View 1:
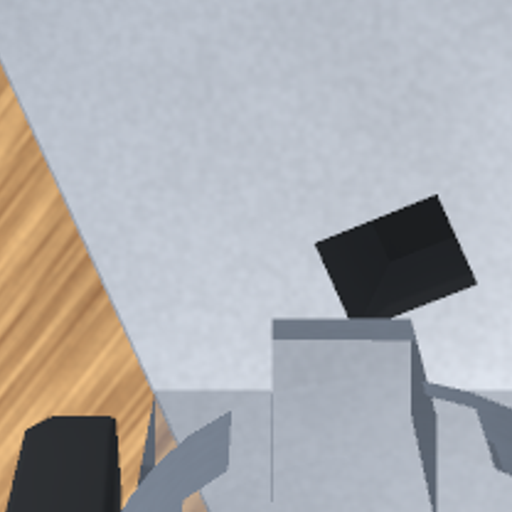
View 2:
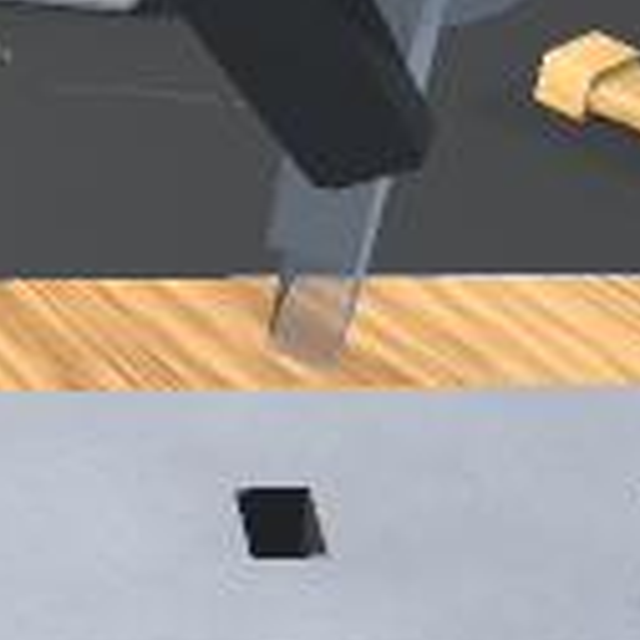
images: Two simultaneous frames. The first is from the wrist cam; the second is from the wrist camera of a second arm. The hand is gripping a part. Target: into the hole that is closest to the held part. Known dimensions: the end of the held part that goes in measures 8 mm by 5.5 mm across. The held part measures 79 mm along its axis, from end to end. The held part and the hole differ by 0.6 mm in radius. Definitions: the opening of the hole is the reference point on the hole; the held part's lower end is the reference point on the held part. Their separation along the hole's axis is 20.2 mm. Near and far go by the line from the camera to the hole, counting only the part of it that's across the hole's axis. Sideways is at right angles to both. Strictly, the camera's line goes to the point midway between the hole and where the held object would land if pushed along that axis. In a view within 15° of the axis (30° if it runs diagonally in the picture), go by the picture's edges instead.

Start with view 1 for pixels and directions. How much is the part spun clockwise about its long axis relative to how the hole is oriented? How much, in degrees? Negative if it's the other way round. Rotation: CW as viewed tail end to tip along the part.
+25
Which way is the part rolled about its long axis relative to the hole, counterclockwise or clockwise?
Clockwise
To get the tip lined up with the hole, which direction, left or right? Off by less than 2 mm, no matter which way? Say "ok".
ok
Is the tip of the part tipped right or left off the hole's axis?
Left
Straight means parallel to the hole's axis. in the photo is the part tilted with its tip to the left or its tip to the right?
left
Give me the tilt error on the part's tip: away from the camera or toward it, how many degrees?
Away from the camera, 8°
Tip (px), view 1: (341, 364)
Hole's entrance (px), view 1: (395, 263)
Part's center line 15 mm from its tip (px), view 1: (351, 443)
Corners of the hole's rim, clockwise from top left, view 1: (314, 243), (437, 193), (478, 284), (354, 332)
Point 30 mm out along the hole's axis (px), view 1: (317, 422)
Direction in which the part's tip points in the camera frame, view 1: [0.00, -0.08, 1.00]
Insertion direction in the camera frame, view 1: [0.19, -0.14, 0.97]
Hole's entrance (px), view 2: (280, 522)
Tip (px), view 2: (311, 327)
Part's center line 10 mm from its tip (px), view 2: (331, 237)
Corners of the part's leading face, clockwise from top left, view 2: (291, 284), (358, 303), (332, 371), (264, 352)
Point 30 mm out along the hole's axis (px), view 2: (329, 224)
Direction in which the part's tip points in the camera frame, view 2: [0.00, 0.64, 0.77]
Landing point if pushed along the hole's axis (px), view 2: (280, 519)
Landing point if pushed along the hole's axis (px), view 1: (390, 265)
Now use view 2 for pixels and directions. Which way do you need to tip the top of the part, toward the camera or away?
away
